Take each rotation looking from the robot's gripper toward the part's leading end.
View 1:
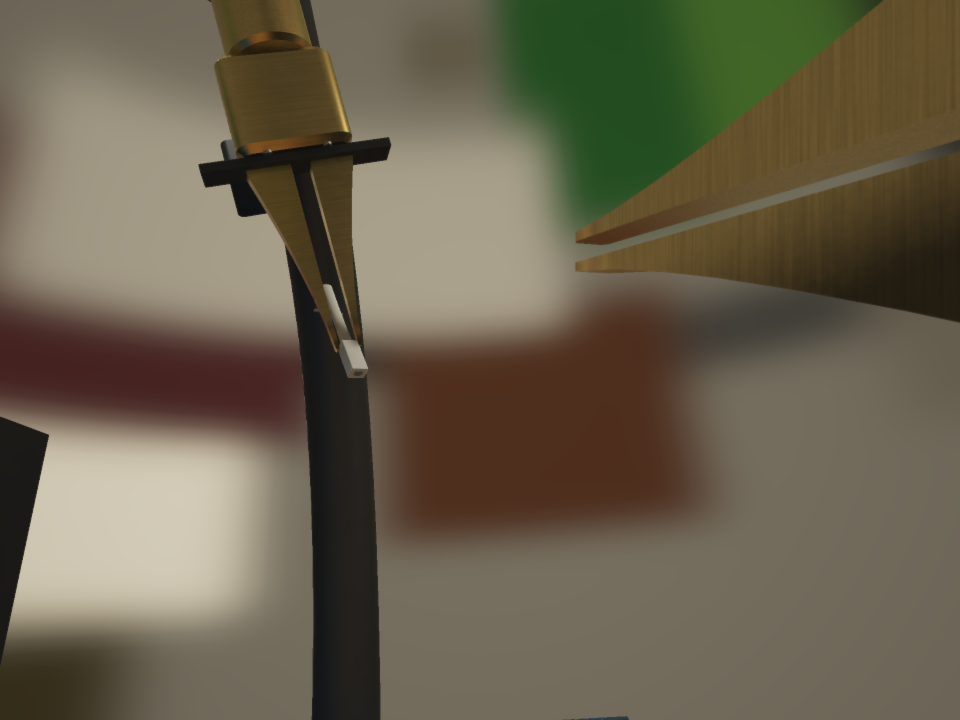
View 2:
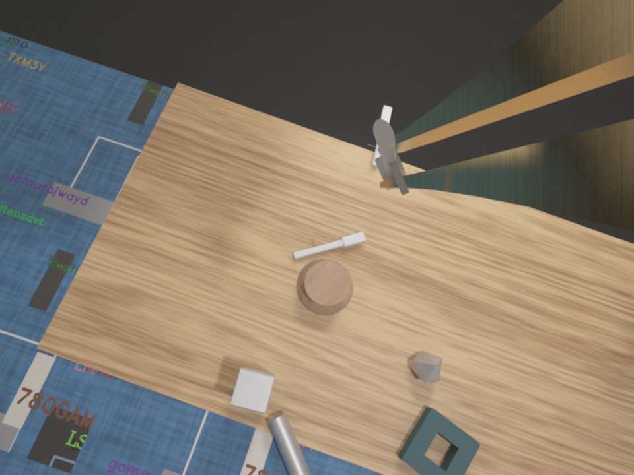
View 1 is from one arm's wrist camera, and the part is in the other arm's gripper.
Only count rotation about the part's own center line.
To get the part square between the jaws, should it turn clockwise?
yes
